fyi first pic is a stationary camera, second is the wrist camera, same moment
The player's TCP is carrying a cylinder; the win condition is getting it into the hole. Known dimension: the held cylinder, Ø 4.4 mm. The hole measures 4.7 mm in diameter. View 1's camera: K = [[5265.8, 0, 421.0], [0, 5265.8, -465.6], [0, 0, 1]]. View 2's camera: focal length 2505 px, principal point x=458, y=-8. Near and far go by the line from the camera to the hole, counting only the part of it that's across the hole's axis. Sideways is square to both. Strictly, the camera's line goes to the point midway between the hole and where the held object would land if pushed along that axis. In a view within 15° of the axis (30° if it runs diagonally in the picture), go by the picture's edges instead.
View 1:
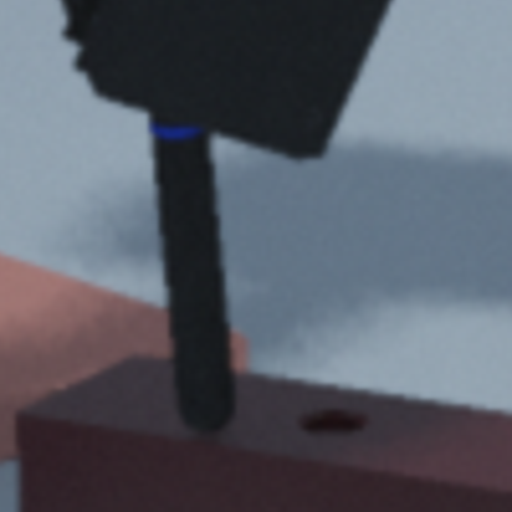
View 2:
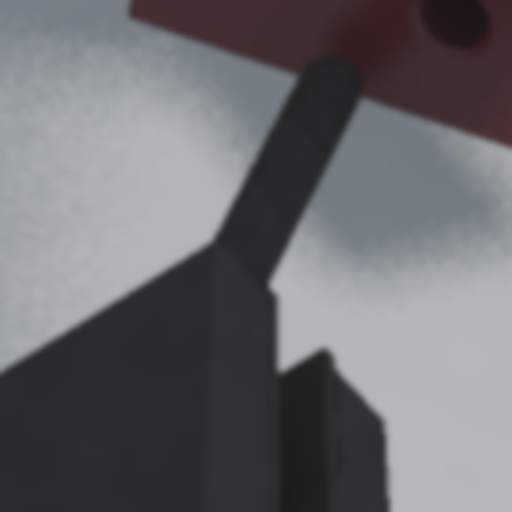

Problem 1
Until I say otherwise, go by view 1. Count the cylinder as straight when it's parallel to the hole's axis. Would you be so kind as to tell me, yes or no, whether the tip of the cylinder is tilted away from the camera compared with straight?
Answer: Yes
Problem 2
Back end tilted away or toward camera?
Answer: toward
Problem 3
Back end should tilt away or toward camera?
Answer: away
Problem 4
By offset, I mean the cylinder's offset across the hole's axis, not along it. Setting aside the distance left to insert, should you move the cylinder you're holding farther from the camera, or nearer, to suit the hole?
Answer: Farther
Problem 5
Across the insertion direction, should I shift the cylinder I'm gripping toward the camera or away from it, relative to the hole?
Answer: I should shift it away from the camera.
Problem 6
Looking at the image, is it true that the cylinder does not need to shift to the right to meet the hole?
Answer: No
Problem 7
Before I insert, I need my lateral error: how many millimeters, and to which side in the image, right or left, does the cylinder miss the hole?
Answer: 9.0 mm, left
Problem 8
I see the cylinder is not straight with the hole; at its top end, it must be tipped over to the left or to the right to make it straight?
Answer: It must be tipped to the right.
